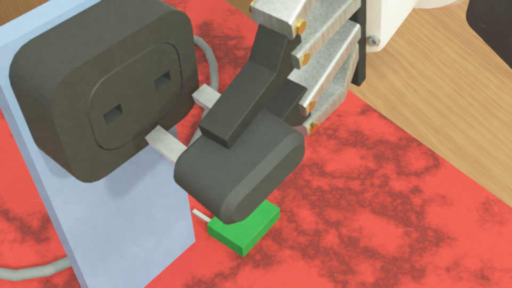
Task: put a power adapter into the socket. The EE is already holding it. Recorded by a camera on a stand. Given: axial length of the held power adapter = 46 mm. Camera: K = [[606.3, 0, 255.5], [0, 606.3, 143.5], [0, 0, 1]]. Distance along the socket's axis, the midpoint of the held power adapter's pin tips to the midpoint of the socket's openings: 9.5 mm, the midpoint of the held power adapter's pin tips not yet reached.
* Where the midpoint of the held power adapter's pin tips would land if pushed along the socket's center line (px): (157, 100)
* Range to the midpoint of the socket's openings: 21.0 cm
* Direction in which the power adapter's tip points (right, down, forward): [-0.69, -0.49, 0.52]

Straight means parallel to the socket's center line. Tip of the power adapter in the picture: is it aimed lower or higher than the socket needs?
higher
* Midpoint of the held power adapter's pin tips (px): (176, 112)
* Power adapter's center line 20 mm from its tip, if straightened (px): (217, 139)

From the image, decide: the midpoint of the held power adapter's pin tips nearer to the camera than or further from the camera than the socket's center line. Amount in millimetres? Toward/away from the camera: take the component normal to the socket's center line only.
9.8 mm further

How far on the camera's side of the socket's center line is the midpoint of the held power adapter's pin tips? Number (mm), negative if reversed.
-9.8

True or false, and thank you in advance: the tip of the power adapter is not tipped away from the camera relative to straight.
False

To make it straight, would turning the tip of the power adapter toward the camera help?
Yes
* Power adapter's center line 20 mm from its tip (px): (214, 141)
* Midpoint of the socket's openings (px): (138, 97)
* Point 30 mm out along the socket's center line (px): (201, 138)
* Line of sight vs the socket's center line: 51°
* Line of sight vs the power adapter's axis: 51°

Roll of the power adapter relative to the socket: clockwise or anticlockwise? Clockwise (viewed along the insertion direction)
Anticlockwise

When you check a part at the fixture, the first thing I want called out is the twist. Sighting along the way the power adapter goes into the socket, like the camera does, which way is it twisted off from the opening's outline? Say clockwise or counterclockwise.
counterclockwise

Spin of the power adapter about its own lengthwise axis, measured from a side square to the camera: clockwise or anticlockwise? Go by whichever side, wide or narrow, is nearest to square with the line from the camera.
Clockwise
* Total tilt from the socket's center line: 5°
